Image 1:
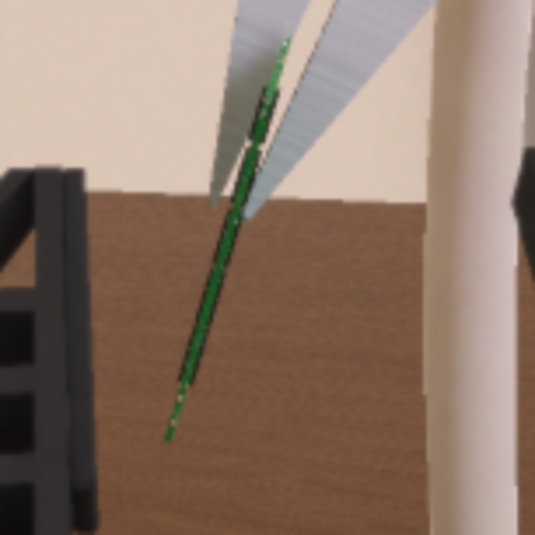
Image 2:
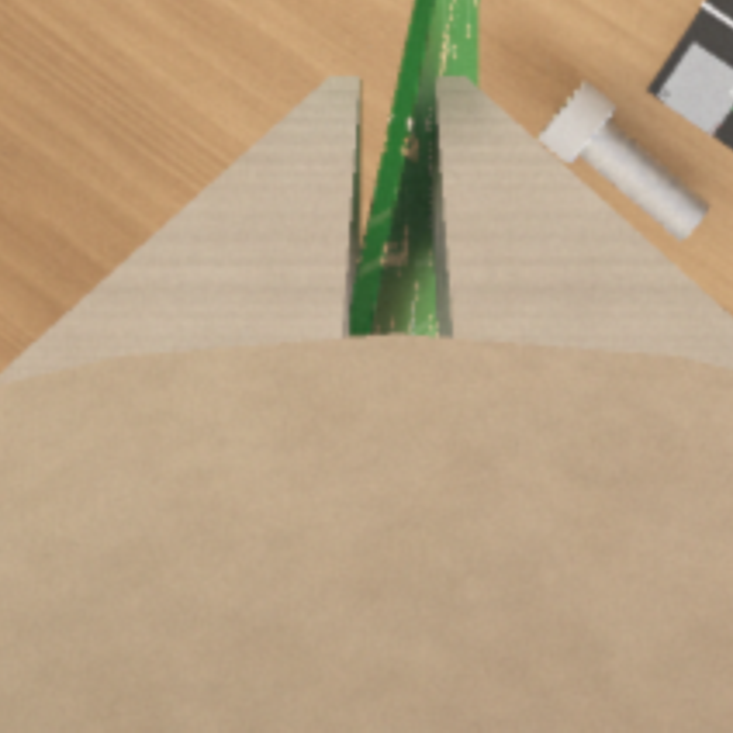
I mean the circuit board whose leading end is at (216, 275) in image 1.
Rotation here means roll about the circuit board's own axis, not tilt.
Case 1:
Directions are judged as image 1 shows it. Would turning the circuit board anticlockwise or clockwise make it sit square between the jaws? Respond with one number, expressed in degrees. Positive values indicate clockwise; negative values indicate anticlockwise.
8
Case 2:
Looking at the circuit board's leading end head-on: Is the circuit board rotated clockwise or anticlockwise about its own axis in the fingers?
Anticlockwise
